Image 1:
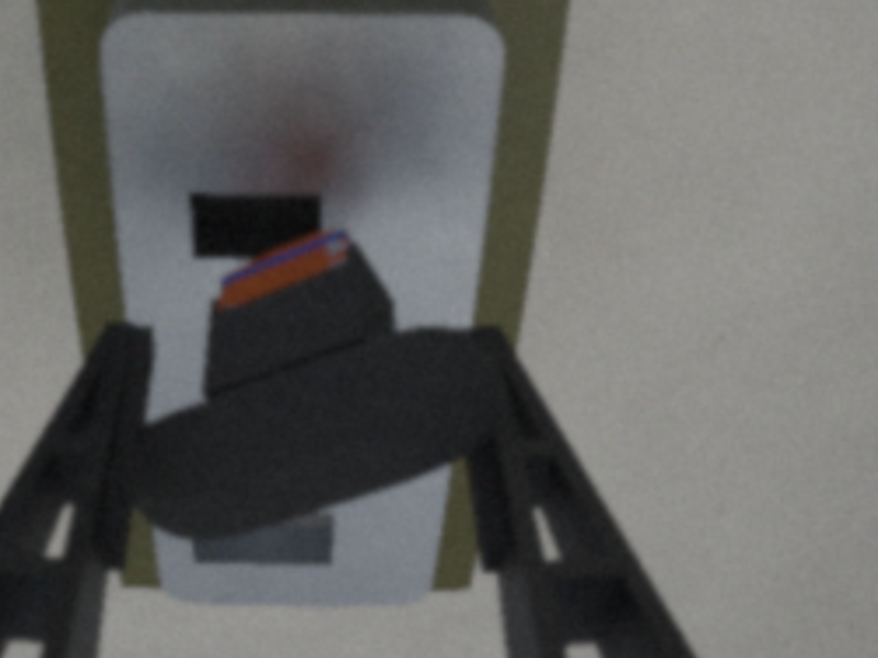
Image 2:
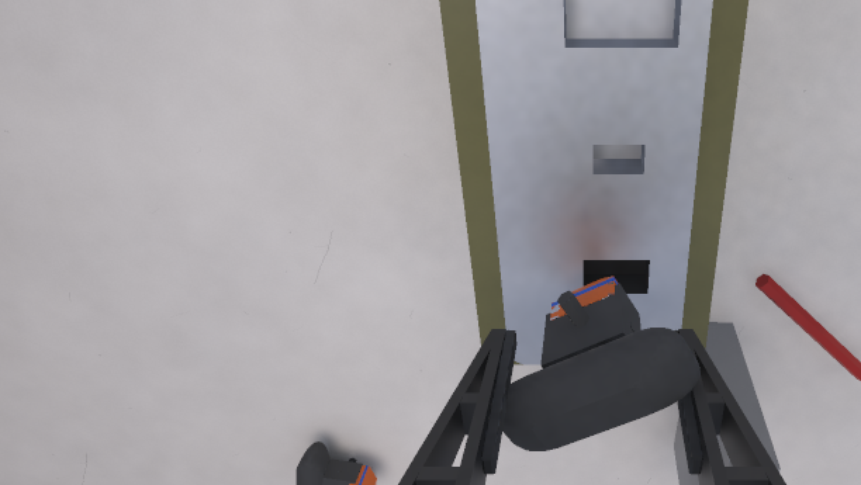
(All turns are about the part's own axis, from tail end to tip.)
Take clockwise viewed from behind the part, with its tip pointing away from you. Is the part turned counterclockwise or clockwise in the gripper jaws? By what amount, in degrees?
28.2° counterclockwise
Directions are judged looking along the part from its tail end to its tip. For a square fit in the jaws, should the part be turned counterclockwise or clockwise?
Clockwise
